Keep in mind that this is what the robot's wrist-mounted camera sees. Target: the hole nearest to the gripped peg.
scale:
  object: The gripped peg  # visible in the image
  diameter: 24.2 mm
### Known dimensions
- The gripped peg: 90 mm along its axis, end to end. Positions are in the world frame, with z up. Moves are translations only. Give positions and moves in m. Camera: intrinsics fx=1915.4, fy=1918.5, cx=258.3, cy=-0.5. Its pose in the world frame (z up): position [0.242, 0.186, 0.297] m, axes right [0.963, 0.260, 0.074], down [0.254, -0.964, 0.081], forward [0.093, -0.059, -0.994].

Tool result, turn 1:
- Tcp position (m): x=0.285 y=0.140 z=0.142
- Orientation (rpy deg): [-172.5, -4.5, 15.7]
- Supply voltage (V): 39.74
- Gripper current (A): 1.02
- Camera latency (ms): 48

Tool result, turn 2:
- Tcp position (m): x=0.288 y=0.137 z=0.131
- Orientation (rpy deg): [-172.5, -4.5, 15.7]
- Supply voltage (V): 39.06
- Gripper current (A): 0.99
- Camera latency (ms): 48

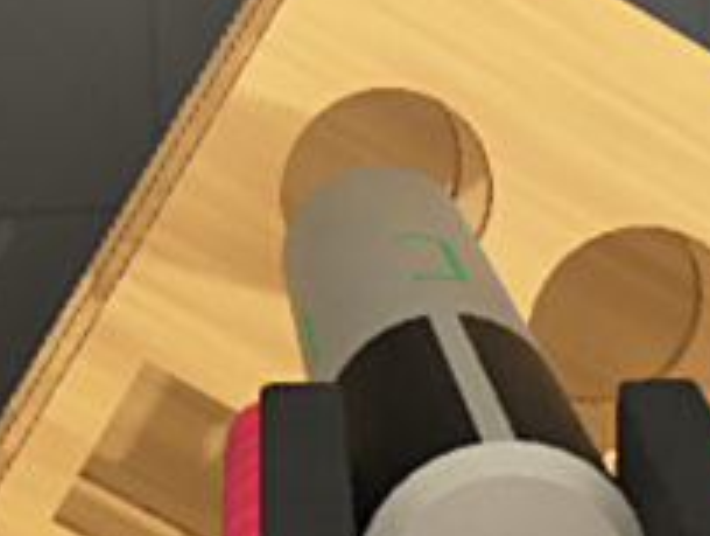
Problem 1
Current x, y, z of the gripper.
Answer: x=0.288 y=0.137 z=0.131
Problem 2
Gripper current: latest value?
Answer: 0.99 A
